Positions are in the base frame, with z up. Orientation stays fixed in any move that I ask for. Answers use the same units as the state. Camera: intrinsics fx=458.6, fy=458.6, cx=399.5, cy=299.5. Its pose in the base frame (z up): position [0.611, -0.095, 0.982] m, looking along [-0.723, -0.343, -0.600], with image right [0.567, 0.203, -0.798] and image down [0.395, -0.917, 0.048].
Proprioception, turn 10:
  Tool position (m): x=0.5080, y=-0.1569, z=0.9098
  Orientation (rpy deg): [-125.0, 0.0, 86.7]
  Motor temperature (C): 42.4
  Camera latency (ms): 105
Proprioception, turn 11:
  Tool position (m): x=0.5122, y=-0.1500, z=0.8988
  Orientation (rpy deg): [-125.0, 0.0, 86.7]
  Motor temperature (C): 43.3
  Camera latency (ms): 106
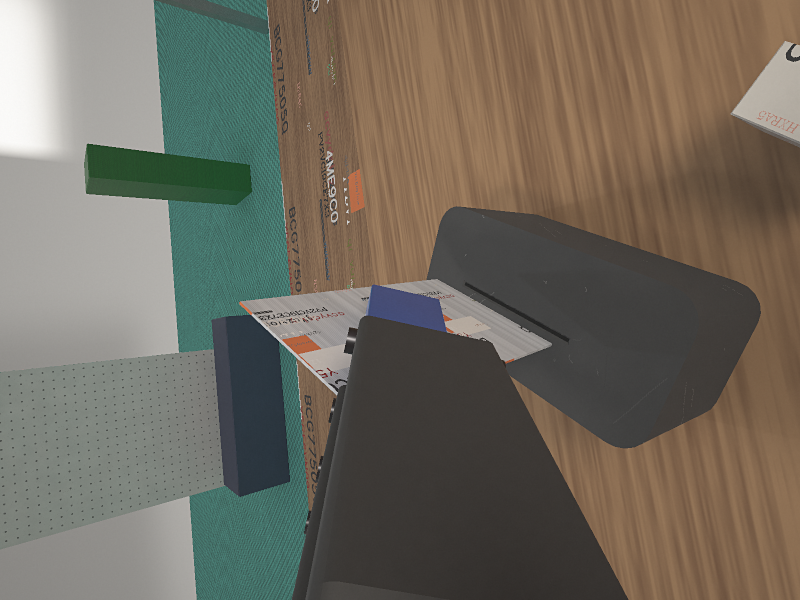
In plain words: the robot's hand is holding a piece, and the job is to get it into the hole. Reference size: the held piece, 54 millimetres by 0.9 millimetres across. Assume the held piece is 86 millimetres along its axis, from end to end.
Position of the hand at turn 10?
x=0.5080, y=-0.1569, z=0.9098
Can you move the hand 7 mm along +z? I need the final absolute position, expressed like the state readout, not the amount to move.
x=0.5122, y=-0.1500, z=0.9058
